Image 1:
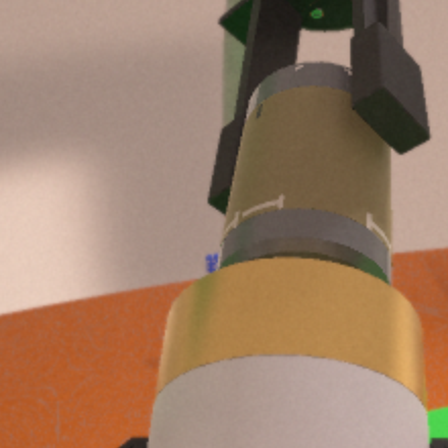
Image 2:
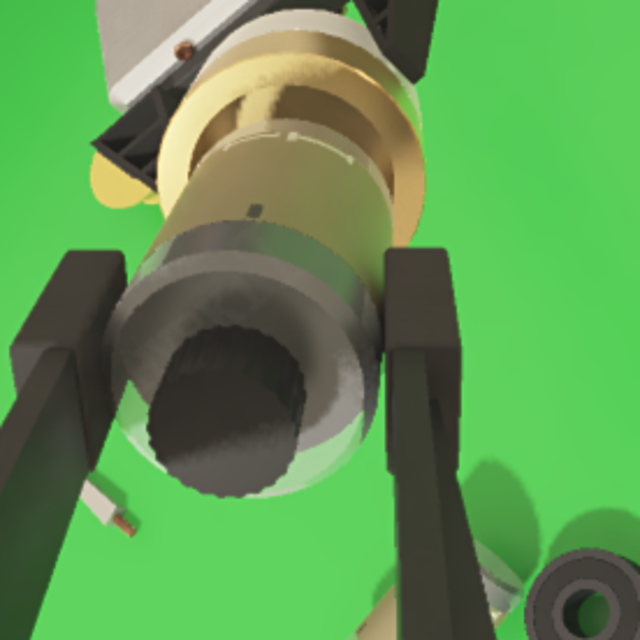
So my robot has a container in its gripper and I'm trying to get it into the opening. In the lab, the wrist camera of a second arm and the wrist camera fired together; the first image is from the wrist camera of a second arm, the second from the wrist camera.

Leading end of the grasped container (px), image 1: (301, 301)
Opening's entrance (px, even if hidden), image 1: (294, 338)
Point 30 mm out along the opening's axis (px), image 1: (300, 229)
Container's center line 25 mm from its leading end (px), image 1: (309, 215)
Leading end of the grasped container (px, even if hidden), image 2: (289, 216)
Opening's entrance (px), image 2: (290, 185)
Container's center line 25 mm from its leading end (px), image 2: (271, 272)
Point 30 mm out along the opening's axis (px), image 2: (276, 246)
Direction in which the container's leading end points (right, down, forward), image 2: [0.04, -0.41, 0.91]
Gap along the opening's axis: 11 mm
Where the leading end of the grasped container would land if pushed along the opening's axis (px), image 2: (293, 196)
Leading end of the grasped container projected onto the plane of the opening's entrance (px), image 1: (299, 343)

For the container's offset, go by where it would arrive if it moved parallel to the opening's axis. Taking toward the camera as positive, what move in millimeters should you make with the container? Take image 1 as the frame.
2 mm

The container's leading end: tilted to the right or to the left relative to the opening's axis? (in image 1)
Left
